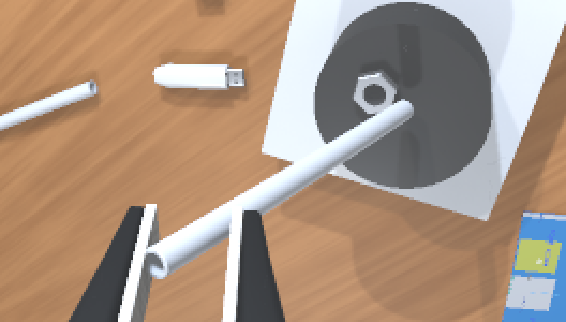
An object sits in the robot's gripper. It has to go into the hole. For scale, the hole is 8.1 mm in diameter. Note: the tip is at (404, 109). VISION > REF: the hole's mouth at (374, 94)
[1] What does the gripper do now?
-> Swing the object's tail end 20° to the right and 3° away from the viewer, pivoting on its tip. Shift the object 11 mm to the left and 1 mm toward the viewer. Then push it straight in.
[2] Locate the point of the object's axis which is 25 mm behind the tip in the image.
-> (371, 130)
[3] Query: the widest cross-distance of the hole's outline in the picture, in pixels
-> 24
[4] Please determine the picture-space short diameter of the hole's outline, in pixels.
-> 21
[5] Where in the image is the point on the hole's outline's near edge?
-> (377, 84)
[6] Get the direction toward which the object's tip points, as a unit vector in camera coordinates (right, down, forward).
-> [0.55, -0.25, 0.80]
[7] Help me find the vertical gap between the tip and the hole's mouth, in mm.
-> 4
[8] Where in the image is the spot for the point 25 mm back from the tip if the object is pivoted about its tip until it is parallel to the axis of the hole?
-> (396, 143)
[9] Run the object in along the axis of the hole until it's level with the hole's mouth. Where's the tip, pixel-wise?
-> (405, 105)
